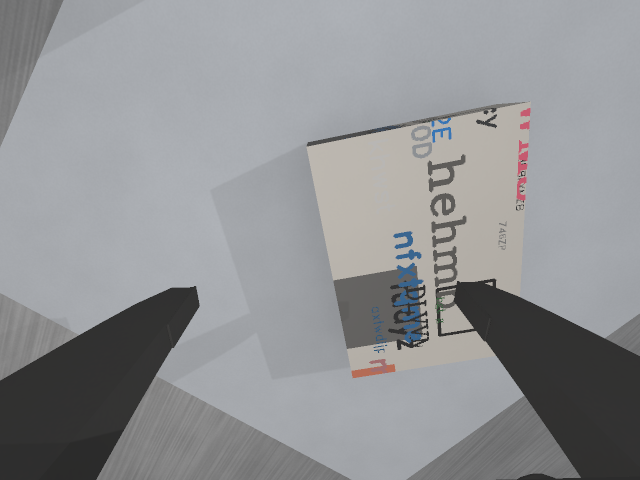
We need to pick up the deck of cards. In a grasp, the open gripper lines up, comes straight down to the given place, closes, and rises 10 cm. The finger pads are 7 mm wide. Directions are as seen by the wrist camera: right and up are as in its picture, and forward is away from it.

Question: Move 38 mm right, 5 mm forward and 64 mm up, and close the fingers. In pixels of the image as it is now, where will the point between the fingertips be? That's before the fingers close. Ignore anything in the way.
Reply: (442, 93)

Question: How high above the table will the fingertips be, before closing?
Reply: 10 mm

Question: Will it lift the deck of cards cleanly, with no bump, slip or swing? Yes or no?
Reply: No

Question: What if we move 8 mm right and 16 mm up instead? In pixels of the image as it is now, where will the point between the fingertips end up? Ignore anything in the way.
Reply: (353, 242)
